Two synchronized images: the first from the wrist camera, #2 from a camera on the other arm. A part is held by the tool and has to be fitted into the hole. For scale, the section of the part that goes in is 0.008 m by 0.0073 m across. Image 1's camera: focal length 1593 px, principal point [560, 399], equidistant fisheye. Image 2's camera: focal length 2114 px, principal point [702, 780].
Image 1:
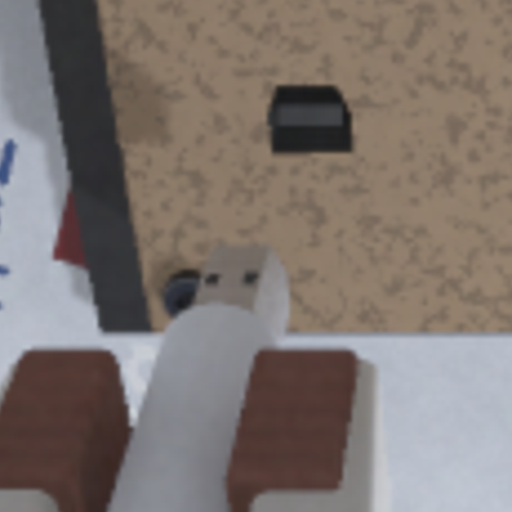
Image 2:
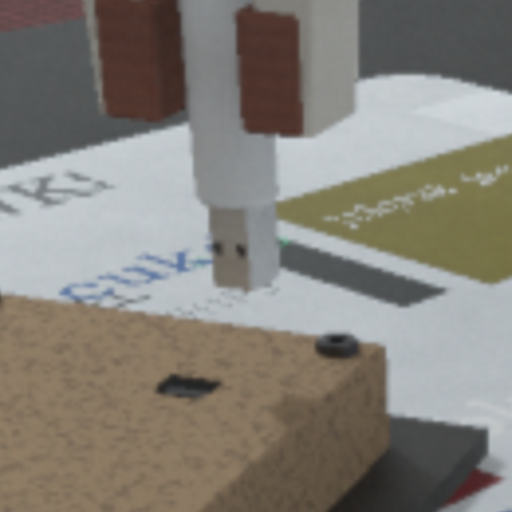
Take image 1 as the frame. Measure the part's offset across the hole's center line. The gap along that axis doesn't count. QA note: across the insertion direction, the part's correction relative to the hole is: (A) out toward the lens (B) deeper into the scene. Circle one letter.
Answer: A
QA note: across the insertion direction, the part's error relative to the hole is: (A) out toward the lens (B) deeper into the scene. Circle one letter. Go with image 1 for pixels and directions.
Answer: B
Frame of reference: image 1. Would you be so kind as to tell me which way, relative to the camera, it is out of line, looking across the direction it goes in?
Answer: Away from the camera
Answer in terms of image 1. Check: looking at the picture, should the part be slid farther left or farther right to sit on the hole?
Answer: Farther right
